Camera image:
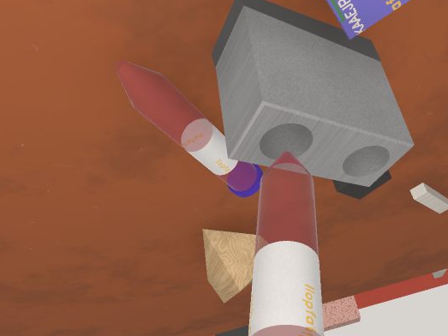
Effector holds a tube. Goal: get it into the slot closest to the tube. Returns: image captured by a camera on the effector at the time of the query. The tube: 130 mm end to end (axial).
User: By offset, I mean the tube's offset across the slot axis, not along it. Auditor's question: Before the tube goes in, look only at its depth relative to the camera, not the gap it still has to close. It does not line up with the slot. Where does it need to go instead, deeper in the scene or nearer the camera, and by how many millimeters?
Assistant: Nearer the camera, 8 mm
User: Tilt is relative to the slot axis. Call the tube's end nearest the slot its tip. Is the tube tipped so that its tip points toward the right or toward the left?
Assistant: Its tip points toward the right.
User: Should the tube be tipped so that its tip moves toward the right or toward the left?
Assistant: Its tip should move toward the left.
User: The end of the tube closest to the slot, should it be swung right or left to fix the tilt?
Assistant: It should be swung left.
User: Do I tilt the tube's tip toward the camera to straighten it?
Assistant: Yes.
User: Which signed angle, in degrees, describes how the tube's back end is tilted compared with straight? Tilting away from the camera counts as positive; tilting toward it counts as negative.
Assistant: -17°
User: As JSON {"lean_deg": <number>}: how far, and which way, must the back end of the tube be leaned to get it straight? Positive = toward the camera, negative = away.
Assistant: {"lean_deg": -17}
